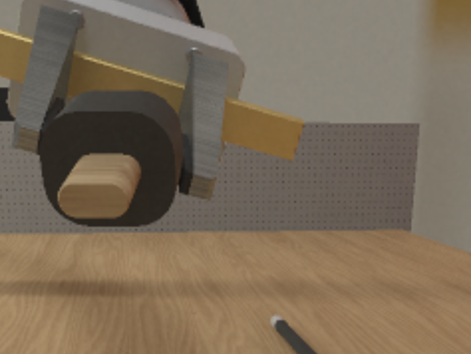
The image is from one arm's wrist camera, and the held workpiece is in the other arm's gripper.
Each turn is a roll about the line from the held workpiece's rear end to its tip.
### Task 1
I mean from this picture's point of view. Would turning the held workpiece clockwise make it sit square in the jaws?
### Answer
Yes
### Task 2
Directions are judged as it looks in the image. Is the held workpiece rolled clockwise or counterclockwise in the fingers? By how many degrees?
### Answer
17° counterclockwise
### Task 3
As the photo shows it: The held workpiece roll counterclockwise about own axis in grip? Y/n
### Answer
Yes
